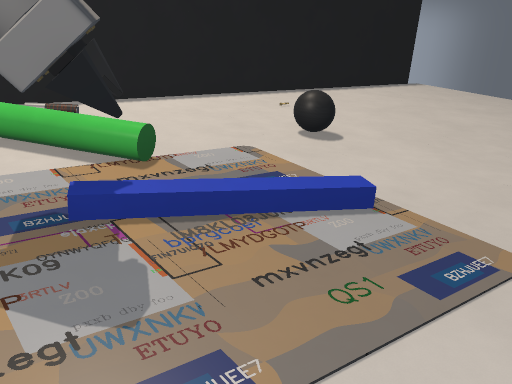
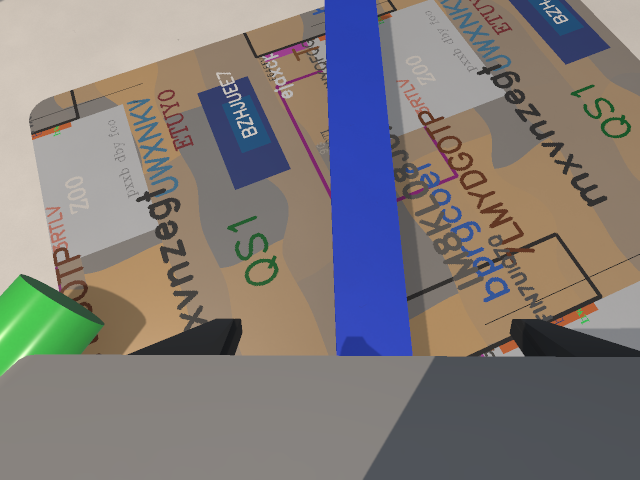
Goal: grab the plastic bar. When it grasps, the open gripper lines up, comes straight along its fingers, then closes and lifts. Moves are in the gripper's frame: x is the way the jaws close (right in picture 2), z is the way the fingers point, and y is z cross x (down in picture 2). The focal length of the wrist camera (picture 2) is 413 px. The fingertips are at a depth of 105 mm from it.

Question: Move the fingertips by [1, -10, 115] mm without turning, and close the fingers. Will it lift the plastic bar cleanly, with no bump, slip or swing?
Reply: Yes

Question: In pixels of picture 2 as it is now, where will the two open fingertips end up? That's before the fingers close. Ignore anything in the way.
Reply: [289, 178] and [424, 176]

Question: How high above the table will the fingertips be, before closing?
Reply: 6 mm

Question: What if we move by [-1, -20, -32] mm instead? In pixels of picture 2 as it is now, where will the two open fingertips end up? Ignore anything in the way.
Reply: [186, 332] and [603, 333]
